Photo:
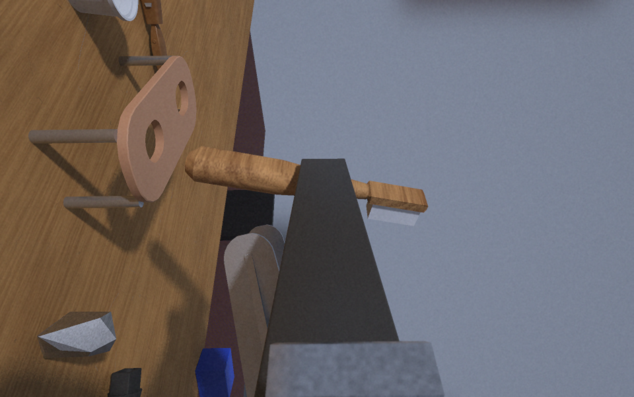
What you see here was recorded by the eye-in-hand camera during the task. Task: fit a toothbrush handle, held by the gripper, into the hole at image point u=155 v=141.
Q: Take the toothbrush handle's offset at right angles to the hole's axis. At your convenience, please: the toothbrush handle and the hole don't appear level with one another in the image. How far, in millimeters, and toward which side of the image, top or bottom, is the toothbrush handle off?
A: Toward the bottom, 9 mm

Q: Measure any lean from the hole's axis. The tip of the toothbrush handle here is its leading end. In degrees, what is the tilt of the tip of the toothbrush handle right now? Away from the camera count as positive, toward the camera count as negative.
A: -4°

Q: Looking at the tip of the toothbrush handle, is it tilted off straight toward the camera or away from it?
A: Toward

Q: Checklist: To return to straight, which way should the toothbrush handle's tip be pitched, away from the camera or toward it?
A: The tip should be pitched 4° away from the camera.

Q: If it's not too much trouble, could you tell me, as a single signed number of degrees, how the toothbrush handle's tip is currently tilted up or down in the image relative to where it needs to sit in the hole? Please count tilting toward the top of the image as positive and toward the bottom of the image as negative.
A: +11°

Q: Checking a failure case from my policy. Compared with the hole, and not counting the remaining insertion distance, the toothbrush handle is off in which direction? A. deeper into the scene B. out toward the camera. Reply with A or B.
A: B

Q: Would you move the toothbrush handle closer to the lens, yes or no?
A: No

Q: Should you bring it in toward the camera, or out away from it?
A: Out away from it
